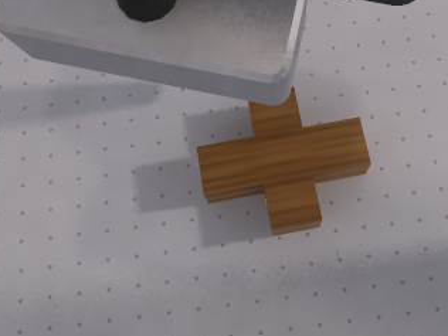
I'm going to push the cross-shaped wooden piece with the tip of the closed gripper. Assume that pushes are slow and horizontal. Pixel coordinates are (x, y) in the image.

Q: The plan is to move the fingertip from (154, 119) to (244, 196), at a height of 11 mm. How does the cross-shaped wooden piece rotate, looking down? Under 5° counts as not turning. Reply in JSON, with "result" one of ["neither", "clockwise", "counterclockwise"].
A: {"result": "counterclockwise"}
